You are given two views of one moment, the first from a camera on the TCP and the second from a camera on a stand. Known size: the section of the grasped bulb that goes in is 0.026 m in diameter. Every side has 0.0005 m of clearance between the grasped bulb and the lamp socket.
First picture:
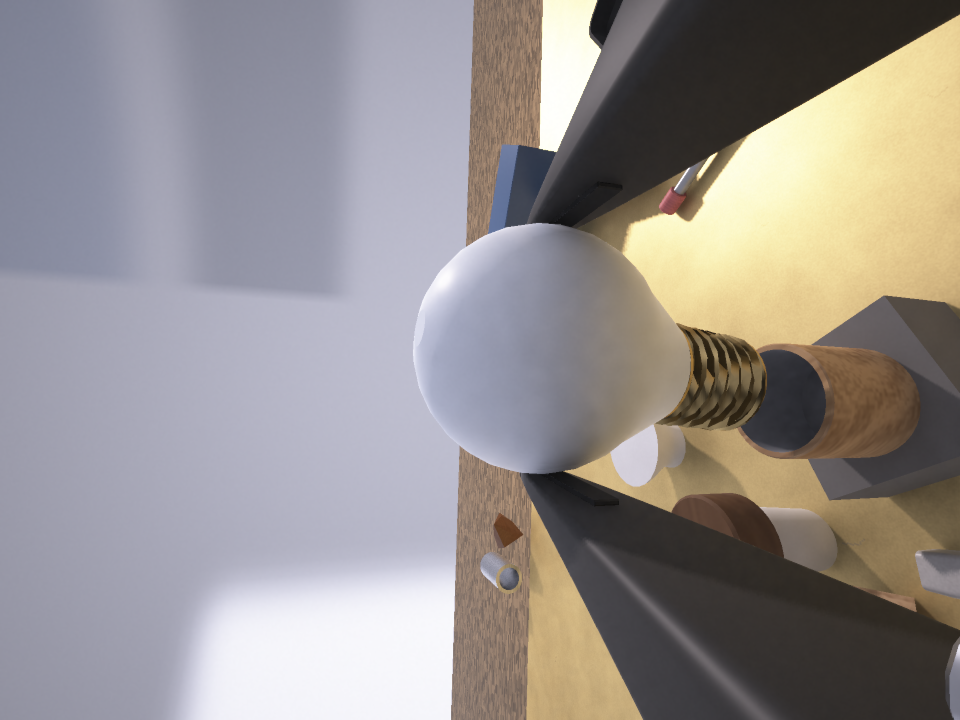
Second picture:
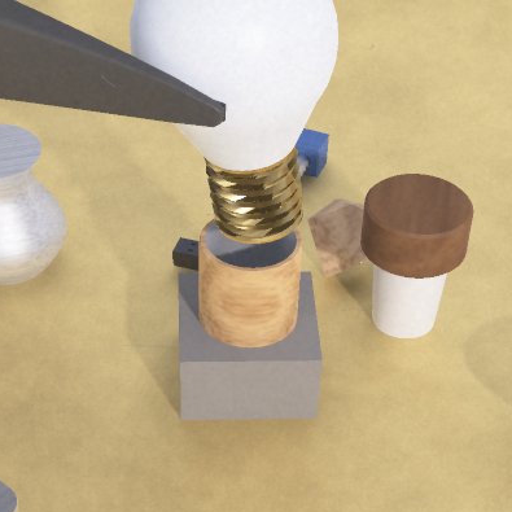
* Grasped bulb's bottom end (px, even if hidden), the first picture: (723,384)
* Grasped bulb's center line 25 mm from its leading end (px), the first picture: (650,370)
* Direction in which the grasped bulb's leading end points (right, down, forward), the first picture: [0.92, 0.15, 0.37]
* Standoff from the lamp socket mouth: 12.1 mm

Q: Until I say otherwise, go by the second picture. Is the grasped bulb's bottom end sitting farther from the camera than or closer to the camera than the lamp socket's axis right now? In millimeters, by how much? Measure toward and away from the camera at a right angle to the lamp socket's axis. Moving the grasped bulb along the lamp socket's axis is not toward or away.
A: 5.5 mm closer

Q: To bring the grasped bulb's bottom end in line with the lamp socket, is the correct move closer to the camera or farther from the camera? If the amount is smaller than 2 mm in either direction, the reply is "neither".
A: Farther
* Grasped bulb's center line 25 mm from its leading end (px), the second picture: (249,144)
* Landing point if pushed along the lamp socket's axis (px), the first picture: (759,385)
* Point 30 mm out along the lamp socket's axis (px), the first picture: (678,398)

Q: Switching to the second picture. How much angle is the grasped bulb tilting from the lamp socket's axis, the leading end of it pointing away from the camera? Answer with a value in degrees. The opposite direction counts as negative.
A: 3
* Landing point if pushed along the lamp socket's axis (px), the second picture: (258,251)

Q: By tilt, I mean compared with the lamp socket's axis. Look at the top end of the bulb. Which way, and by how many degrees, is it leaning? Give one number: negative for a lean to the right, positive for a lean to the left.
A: +9°

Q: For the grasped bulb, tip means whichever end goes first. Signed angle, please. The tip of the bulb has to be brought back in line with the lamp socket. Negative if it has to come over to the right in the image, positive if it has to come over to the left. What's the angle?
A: 9°
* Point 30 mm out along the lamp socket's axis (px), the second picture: (254,152)
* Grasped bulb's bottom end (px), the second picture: (259,217)
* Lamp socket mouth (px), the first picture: (774,400)
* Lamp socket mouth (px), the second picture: (250,239)

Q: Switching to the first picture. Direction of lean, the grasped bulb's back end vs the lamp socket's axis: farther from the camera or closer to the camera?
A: Closer
